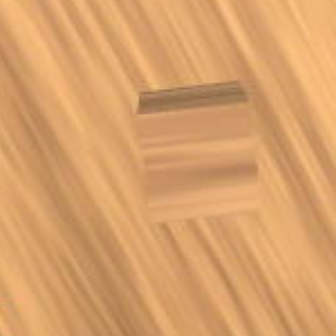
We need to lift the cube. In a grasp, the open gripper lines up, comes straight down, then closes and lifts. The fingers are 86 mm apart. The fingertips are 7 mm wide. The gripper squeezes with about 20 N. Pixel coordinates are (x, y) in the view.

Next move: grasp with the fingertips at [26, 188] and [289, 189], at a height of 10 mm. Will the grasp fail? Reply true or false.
false
